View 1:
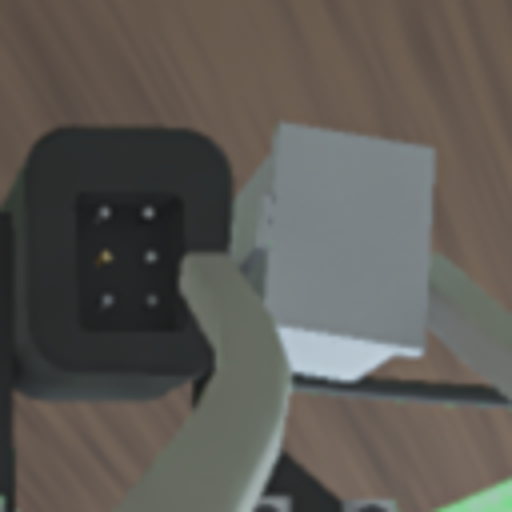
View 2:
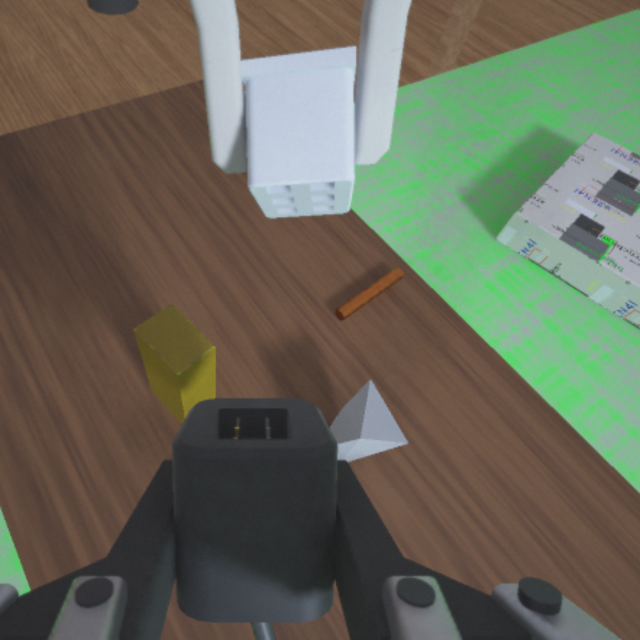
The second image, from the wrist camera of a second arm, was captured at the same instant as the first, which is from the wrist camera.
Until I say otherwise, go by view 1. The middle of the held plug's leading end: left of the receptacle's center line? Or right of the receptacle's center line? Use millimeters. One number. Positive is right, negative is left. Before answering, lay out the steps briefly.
Leading end at (296, 284), receptacle at (131, 261)
Gap along the axis ≈ 38.8 mm
Pushed straight in, it lands at (194, 345)
Its miss has a component of 59.4 px right
Scale that way ≈ 7.45 px/mm
Offset = 59.4 / 7.45 = 8.0 mm
So: 8.0

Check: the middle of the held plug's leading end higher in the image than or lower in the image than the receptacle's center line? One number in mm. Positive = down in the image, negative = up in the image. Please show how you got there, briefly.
Leading end at (296, 284), receptacle at (131, 261)
Gap along the axis ≈ 38.8 mm
Pushed straight in, it lands at (194, 345)
Its miss has a component of 82.8 px down in the image
Scale that way ≈ 7.43 px/mm
Offset = 82.8 / 7.43 = 11.1 mm
So: 11.1

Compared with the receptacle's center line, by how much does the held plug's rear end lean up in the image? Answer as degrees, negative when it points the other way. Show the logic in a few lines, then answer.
Leading end at (296, 284)
10 mm back along its center line: (328, 254)
If it were straight, that would be at (331, 263)
The difference has a component of 8.9 px up in the image
At about 9.99 px/mm, that's 8.9 / 9.99 = 0.9 mm
Its rear end leans asin(0.9 / 10) = 5° that way, so its leading end points down in the image
So: 5

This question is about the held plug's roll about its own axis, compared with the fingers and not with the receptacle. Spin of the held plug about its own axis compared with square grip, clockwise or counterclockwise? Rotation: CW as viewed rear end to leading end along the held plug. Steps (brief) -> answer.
Across its leading end, its midline runs from (227, 272) to (364, 296)
Square in the fingers, that would run from (227, 283) to (364, 285)
So it's rolled about 9° clockwise
So: clockwise

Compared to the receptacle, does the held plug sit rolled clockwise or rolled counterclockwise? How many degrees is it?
10° clockwise

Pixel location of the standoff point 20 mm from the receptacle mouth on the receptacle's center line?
(170, 224)

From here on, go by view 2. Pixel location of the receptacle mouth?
(252, 421)

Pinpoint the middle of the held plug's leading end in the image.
(303, 201)

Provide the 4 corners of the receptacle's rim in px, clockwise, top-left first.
(218, 408), (287, 408), (295, 439), (208, 439)

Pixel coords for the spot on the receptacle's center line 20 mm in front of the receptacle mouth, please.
(252, 317)

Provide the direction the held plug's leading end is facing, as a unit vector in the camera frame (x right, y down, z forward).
[0.02, 1.00, 0.06]

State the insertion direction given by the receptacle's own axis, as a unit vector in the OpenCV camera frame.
[0.00, 0.99, 0.14]

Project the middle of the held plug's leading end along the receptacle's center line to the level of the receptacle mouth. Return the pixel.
(300, 442)
